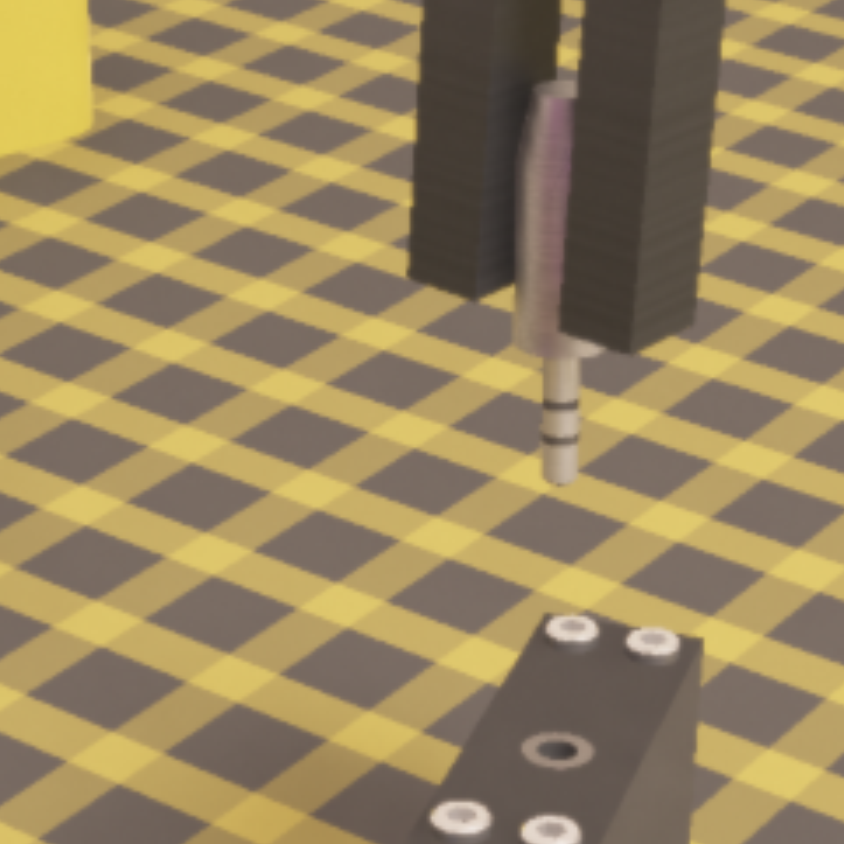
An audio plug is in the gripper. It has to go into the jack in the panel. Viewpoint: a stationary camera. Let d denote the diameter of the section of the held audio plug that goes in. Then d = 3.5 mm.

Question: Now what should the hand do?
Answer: Shift the audio plug 1.2 mm to the right and 1.6 mm away from the viewer. Then push it straight in.
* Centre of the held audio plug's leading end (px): (559, 481)
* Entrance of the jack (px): (557, 750)
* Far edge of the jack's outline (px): (558, 740)
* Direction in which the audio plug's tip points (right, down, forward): [-0.02, 0.93, 0.38]
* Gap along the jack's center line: 30.0 mm
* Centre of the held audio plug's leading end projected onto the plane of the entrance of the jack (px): (545, 757)
